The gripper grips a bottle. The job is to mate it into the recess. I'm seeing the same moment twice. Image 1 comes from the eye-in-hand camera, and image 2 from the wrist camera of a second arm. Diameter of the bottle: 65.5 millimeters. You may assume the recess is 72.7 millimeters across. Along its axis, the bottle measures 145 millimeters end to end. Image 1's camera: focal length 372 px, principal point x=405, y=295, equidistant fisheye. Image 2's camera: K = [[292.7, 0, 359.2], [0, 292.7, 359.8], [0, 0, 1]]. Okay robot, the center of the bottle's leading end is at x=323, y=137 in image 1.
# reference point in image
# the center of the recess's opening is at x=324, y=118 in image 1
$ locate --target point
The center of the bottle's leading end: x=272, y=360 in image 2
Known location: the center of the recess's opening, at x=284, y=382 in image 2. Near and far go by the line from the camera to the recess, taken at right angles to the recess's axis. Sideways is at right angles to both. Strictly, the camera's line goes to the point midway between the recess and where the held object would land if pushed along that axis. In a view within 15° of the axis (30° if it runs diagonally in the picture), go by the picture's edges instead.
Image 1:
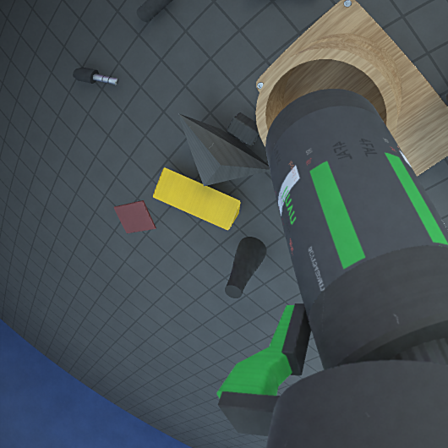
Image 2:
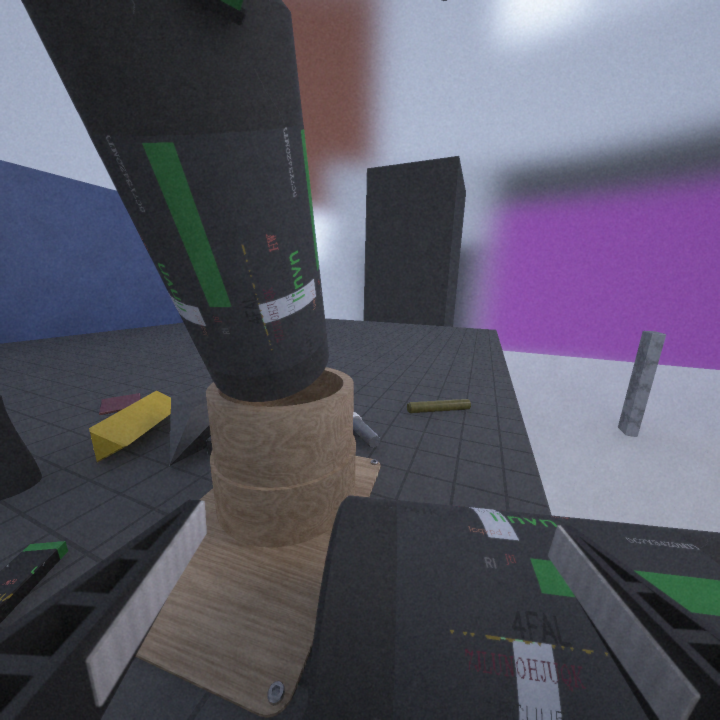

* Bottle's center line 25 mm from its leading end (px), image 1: x=334, y=165
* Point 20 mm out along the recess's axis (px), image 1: x=317, y=130
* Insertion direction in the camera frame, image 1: [0.00, -0.71, 0.71]
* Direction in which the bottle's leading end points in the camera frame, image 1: [-0.37, -0.83, 0.42]
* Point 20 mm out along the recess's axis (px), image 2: x=282, y=350
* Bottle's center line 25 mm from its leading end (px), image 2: x=262, y=325
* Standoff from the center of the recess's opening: 0.0153 m
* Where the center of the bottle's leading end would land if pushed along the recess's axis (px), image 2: x=274, y=385
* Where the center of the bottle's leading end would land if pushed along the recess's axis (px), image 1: x=328, y=128
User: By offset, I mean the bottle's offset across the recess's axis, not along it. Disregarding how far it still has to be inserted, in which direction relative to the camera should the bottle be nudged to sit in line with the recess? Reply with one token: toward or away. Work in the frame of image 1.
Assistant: toward
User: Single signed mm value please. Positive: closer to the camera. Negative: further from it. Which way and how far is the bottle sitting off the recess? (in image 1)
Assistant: -4.7
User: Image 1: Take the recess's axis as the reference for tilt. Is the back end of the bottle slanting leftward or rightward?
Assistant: It slants rightward.
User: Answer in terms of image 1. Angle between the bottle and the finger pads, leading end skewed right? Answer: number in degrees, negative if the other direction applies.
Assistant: -22
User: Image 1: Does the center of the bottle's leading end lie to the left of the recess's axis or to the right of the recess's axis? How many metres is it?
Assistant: Right, 0.0050 m
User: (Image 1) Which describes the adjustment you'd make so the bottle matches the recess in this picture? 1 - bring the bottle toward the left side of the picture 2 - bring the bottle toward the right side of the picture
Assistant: 1
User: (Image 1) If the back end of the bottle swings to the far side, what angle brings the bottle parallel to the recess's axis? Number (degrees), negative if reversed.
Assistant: -3
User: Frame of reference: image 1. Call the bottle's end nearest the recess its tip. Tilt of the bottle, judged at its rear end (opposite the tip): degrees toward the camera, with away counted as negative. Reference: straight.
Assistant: -3°
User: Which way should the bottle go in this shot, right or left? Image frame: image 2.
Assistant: It should go right.
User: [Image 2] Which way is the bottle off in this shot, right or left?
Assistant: It's off to the left.
